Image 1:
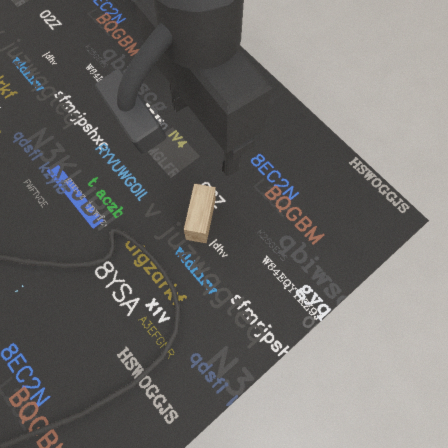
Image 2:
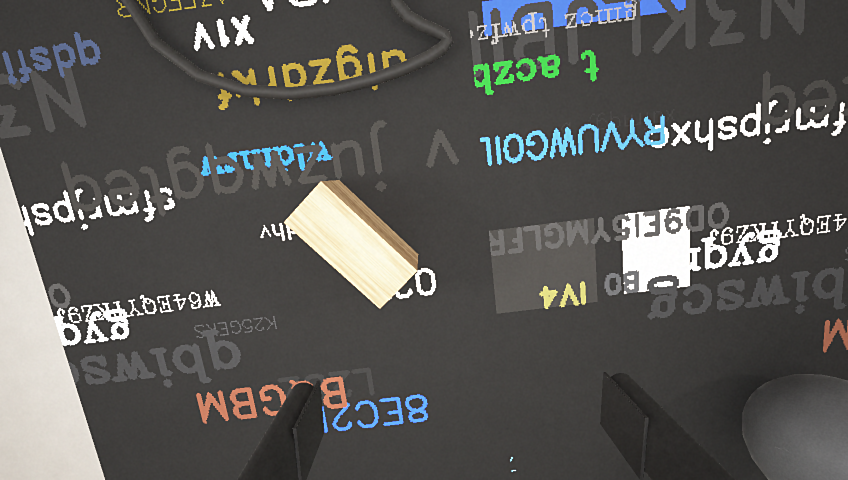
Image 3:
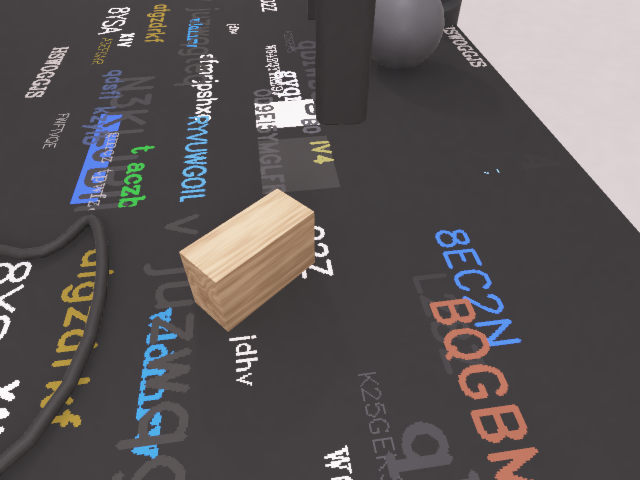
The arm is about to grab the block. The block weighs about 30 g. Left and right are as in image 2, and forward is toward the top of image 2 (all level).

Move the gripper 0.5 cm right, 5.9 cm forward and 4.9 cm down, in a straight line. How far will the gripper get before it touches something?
All the way

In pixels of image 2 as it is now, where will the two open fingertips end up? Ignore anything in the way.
[359, 202] and [569, 196]

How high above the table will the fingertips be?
4.5 cm
